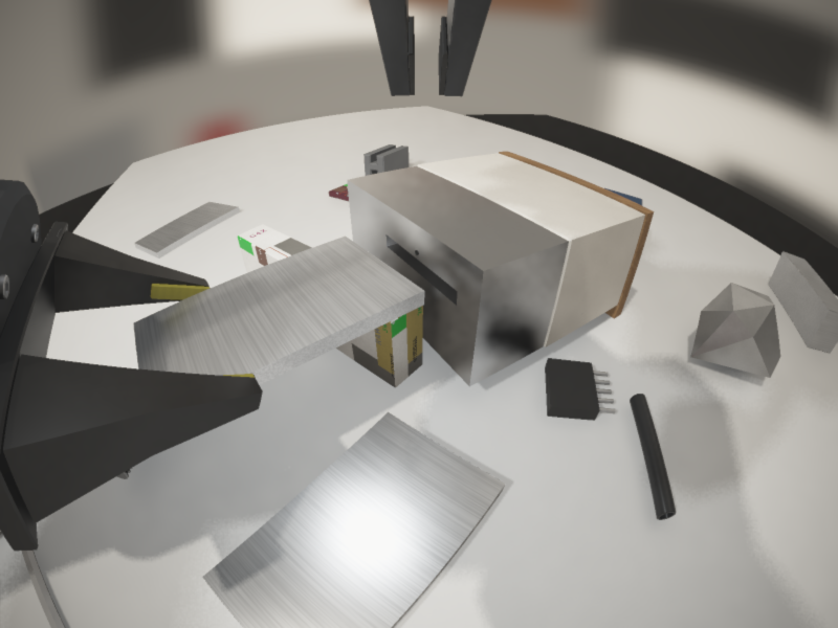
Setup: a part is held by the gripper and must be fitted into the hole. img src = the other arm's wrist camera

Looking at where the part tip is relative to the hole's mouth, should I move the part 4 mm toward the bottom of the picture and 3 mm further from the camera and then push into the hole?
No. Swing the part's back end 4° toward the top of the picture and 5° further from the camera, pivoting on its leading end. Then make that move, and guide it straight in.
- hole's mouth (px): [417, 265]
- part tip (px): [380, 265]
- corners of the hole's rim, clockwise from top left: [386, 234], [457, 291], [456, 305], [386, 246]
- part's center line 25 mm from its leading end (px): [316, 292]
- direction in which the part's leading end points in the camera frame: [0.78, -0.39, 0.49]

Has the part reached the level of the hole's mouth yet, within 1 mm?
no
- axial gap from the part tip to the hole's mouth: 15 mm
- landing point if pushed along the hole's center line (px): [417, 254]
